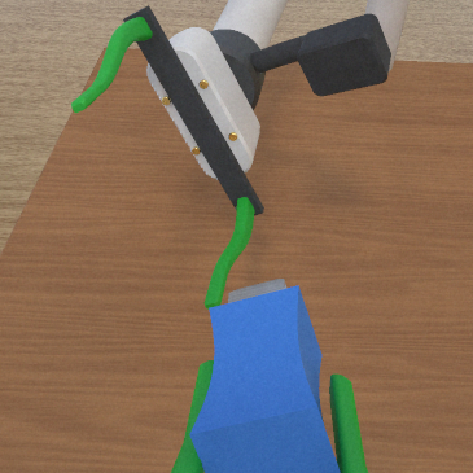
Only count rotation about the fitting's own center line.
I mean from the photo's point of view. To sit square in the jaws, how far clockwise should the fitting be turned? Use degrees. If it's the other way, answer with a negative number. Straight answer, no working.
20

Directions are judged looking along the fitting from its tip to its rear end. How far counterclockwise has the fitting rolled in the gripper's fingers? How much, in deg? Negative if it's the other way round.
-20

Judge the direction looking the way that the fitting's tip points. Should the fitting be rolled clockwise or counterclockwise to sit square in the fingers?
Clockwise

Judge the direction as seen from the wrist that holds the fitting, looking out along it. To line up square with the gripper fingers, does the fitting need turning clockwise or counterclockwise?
Clockwise
